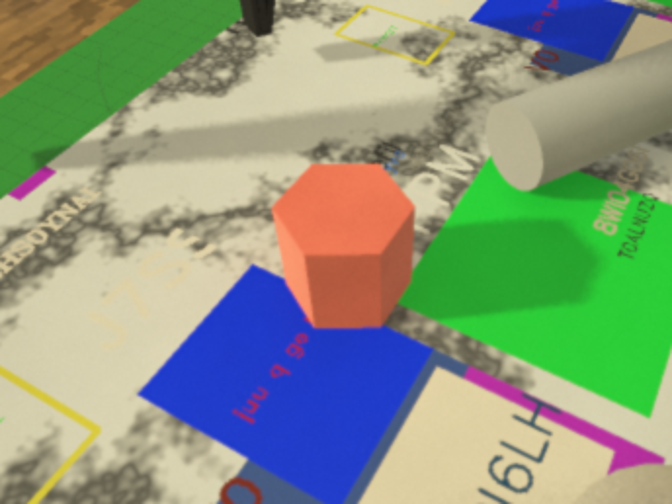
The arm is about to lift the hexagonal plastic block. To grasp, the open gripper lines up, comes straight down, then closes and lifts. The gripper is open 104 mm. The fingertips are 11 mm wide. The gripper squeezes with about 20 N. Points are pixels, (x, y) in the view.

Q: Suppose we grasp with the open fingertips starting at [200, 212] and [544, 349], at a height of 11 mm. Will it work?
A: Yes.
